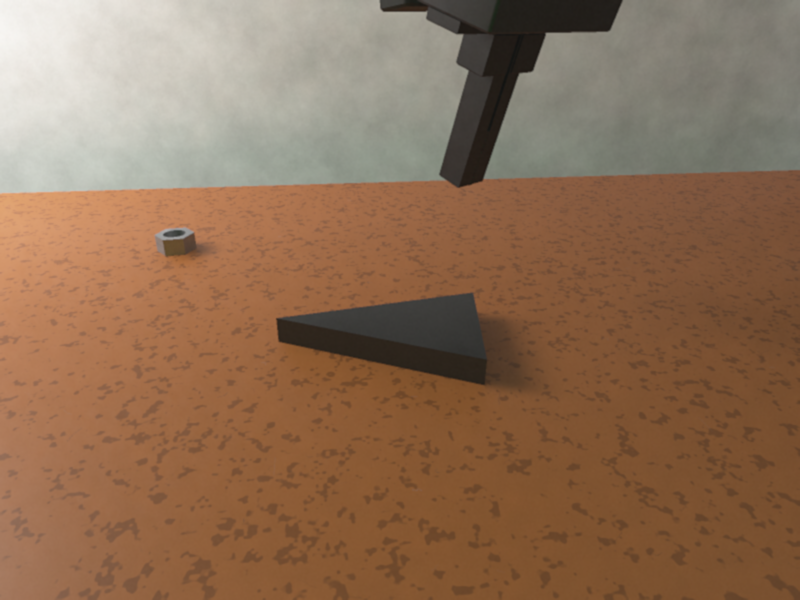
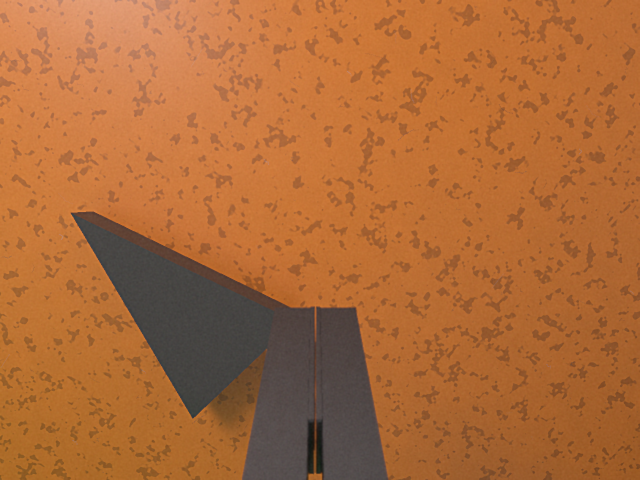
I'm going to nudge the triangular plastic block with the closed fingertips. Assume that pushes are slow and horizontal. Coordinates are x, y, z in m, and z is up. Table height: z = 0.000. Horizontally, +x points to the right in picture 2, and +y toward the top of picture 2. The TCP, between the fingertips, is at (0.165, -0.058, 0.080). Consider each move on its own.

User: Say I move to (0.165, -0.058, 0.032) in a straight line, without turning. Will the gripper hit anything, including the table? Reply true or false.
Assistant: false

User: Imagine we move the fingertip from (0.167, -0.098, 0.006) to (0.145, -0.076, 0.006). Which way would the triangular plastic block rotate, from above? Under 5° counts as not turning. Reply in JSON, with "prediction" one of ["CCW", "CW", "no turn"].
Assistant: {"prediction": "CCW"}

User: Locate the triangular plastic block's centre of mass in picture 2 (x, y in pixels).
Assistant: (194, 315)
